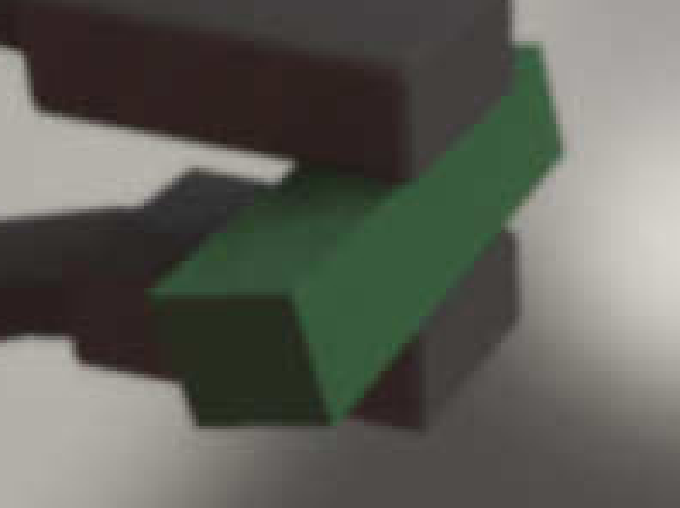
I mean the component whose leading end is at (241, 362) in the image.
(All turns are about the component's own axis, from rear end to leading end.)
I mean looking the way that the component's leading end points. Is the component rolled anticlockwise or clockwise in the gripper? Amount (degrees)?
12 degrees clockwise
